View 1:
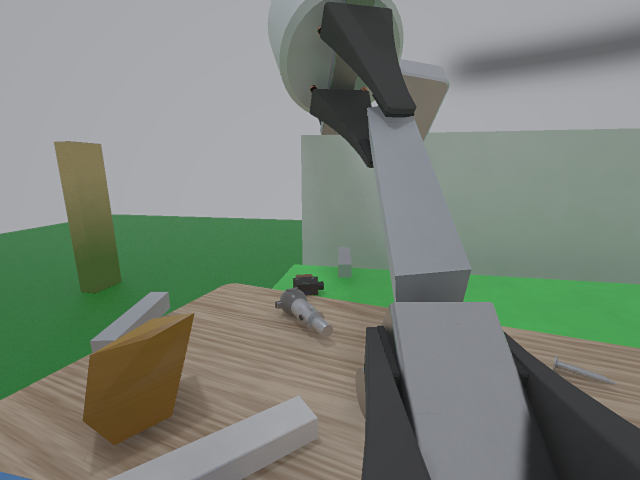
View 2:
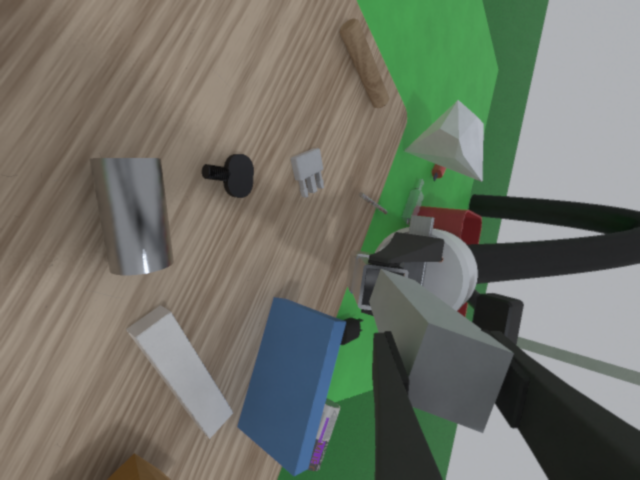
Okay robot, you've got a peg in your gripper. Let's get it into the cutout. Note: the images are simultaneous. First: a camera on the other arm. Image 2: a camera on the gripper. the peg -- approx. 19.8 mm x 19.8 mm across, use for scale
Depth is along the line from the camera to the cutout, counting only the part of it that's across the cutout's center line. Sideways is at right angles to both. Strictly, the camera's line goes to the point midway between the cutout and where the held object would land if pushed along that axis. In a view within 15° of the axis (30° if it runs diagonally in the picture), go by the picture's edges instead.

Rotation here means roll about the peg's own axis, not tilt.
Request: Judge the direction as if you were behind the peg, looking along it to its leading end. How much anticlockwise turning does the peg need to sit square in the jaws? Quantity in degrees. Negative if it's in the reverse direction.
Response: 19.8
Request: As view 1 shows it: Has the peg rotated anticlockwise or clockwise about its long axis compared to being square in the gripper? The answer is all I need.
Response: Anticlockwise
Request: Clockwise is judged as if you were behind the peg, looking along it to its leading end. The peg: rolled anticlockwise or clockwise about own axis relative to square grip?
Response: Clockwise
